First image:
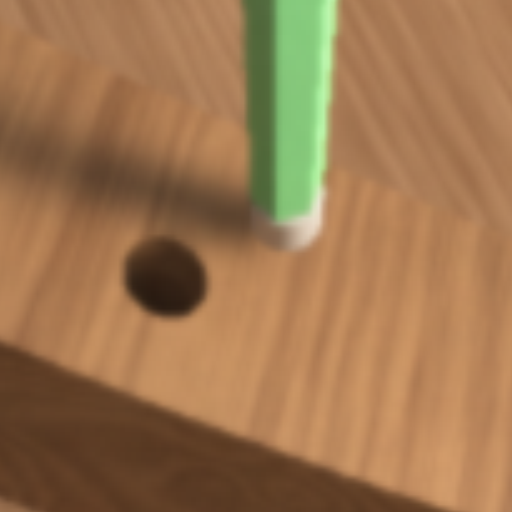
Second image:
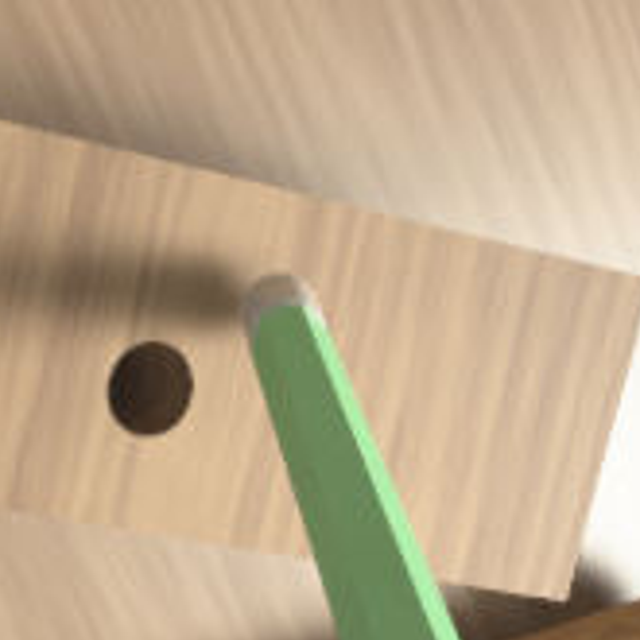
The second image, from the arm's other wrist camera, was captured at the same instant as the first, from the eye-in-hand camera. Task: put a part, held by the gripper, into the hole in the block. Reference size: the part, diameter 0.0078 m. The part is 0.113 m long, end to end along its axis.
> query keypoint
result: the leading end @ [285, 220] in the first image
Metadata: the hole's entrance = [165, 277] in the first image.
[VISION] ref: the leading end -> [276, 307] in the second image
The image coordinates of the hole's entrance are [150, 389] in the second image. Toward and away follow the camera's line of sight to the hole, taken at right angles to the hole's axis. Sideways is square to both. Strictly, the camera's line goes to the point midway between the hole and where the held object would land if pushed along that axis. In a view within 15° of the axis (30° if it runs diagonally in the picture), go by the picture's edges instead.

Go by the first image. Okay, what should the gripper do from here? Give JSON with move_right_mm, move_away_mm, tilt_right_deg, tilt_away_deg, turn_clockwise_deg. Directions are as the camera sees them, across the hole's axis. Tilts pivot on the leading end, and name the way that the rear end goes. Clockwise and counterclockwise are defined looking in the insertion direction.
{"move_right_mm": -5.9, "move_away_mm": -13.6, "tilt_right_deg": 12, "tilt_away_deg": 21, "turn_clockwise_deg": 0}
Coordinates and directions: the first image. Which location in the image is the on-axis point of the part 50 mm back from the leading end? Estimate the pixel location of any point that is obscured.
[288, 48]
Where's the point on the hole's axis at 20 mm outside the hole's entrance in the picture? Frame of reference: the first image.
[229, 198]
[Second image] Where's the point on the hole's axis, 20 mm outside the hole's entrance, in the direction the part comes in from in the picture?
[238, 417]
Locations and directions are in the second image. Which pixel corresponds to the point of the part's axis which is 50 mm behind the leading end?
[339, 480]
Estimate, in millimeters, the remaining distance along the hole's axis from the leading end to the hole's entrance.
3.3 mm
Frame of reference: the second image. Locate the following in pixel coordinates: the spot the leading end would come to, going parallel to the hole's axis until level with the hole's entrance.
[261, 304]
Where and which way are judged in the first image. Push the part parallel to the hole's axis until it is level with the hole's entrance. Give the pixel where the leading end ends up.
[274, 233]
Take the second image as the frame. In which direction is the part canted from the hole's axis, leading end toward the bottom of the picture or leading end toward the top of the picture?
Up
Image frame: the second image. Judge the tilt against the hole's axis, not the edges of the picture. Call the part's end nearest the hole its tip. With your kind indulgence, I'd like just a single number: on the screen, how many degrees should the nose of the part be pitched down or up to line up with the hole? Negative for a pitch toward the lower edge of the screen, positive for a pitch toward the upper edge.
-15°
